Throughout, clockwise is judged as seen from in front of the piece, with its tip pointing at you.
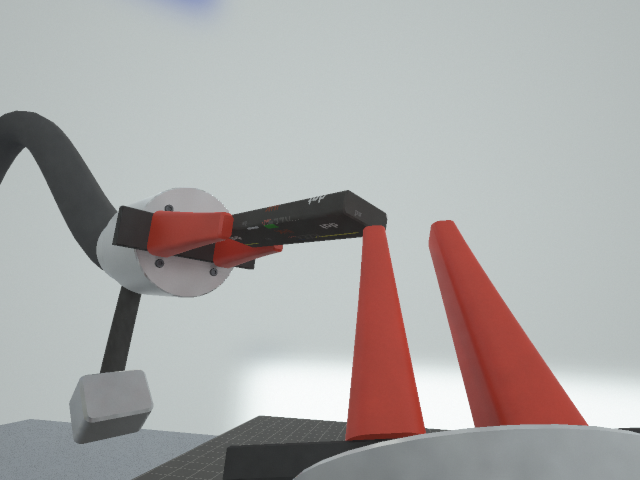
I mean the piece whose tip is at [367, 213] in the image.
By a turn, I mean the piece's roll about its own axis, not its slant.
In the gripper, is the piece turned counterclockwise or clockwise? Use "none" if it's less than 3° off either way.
clockwise
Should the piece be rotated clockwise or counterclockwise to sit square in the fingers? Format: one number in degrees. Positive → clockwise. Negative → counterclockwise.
-7
